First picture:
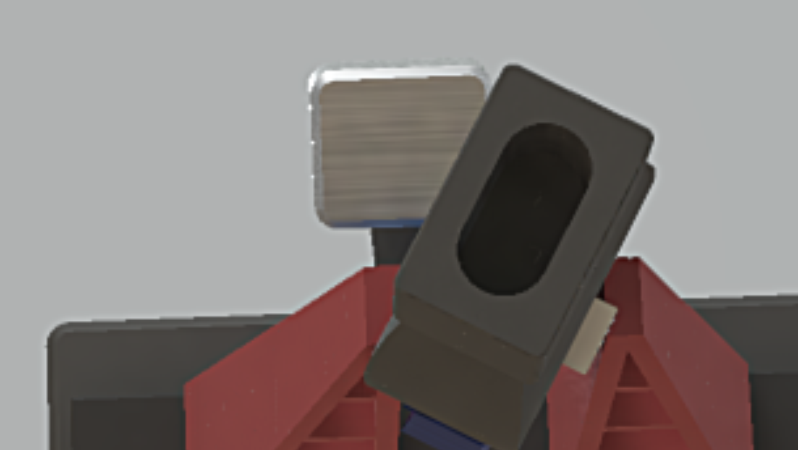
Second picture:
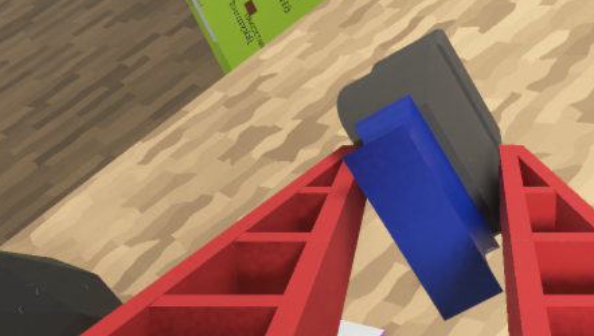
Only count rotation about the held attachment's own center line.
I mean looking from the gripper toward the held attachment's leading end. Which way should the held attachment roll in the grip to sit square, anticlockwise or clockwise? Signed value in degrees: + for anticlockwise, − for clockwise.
-29

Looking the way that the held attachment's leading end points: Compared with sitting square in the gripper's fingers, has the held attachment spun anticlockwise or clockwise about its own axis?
anticlockwise

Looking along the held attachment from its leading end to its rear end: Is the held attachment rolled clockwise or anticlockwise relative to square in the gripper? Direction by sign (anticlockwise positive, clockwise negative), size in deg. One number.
-29

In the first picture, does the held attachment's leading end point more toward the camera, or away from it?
toward

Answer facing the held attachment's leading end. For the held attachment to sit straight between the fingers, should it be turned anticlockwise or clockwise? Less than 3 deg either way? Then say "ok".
anticlockwise
